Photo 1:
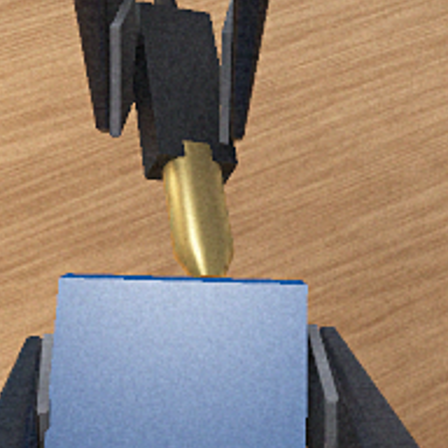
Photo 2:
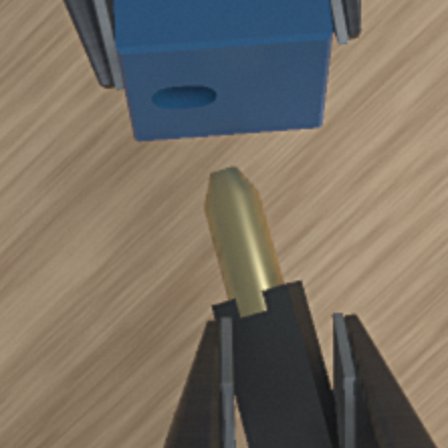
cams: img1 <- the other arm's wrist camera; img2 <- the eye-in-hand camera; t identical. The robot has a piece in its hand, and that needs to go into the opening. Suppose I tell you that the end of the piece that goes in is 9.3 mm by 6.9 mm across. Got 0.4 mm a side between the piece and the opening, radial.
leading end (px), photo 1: (208, 281)
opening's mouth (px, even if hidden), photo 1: (240, 308)
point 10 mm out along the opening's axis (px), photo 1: (242, 235)
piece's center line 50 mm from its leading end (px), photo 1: (168, 24)
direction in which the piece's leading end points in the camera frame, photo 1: [0.12, 0.73, -0.67]
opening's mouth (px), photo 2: (184, 97)
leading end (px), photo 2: (223, 170)
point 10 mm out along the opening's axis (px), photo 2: (187, 158)
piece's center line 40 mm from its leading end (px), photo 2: (292, 426)
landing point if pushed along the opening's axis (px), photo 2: (220, 130)
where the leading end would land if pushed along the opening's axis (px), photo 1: (206, 329)

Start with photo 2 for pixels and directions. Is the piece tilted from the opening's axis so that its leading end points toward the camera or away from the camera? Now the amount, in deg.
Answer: toward, 16 deg

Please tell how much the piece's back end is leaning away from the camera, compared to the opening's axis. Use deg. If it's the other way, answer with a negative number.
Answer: +16

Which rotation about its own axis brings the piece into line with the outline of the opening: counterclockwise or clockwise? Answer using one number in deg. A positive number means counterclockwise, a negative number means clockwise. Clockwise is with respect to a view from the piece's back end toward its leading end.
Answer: -26

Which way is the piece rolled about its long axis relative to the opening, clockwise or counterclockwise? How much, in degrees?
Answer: counterclockwise, 26 deg

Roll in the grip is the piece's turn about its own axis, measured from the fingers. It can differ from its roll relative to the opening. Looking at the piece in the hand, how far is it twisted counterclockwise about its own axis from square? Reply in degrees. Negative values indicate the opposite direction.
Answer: +24

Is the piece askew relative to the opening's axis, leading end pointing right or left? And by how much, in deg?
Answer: left, 11 deg

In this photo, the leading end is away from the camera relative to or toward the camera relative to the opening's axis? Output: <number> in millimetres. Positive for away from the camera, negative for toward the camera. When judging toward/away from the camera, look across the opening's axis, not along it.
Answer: +12.7
